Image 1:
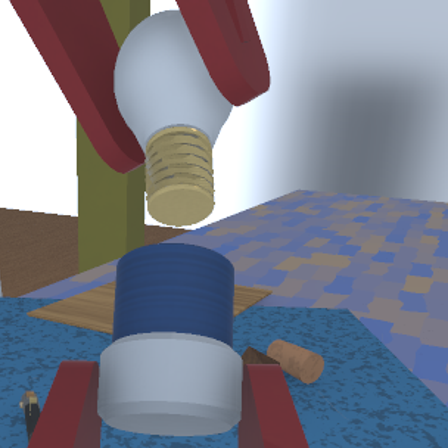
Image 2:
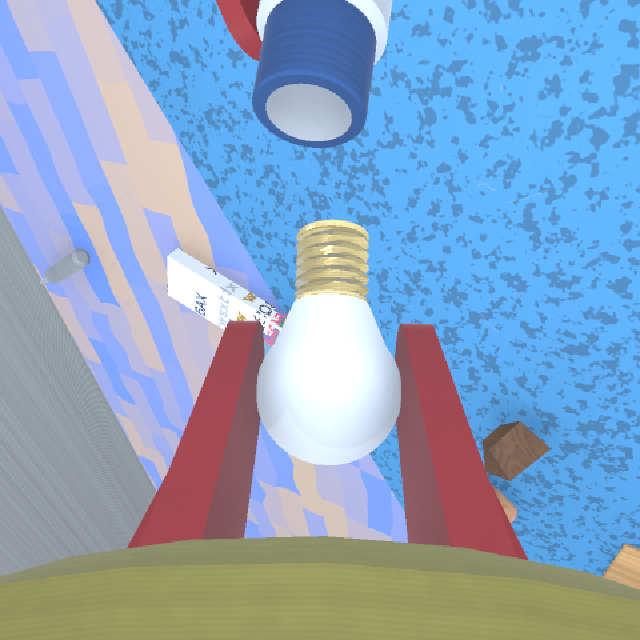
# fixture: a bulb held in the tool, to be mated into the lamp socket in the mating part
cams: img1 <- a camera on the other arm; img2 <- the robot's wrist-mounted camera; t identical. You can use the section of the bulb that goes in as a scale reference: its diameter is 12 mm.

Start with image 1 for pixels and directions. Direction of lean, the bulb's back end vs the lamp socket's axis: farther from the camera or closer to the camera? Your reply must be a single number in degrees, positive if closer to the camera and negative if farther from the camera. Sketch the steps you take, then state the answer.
Leading end at (180, 208)
30 mm back along its center line: (175, 64)
If it were straight, that would be at (187, 54)
The difference has a component of 10.2 px farther from the camera
At about 4.17 px/mm, that's 10.2 / 4.17 = 2.4 mm
Its back end leans asin(2.4 / 30) = 5° that way, so its leading end points closer to the camera
Answer: -5

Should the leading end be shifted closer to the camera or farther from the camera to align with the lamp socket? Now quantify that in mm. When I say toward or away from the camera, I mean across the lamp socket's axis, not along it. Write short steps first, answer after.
Image 1: leading end at (180, 208), lamp socket at (175, 268)
Image 2: leading end at (333, 234), lamp socket at (308, 114)
Let g be the gap along the axis, d the offset away from image 1's camera, and s the offset to the right in image 1
s ≈ 0.4 mm
In image 1 it looks 10.0 mm out along the axis: 0.91 g - 0.41 d = 10.0
In image 2 it looks 16.6 mm out along the axis: 0.81 g + 0.4 d + 0.43 s = 16.6
Solving: g = 15.4 mm, d = 9.8 mm
Answer: 9.8 mm closer
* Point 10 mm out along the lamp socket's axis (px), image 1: (178, 207)
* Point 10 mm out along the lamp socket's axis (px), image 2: (299, 173)
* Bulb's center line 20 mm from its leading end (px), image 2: (329, 355)
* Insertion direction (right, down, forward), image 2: [0.14, -0.97, 0.18]
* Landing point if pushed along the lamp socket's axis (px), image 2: (345, 149)
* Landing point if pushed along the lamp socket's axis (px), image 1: (177, 294)

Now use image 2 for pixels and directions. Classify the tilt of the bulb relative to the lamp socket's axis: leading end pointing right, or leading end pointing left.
Left

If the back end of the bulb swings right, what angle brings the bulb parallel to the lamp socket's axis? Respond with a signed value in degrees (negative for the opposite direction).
-6
